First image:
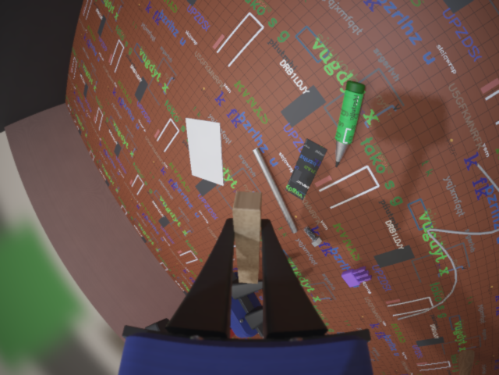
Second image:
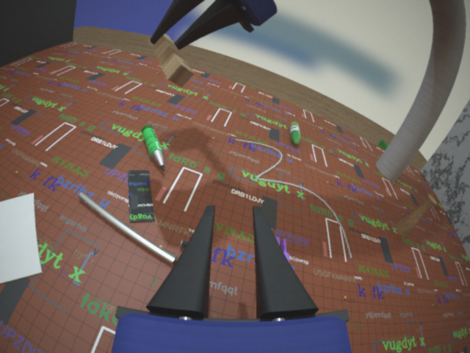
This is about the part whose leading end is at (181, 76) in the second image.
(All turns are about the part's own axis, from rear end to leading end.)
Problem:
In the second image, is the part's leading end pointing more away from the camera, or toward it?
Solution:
Toward
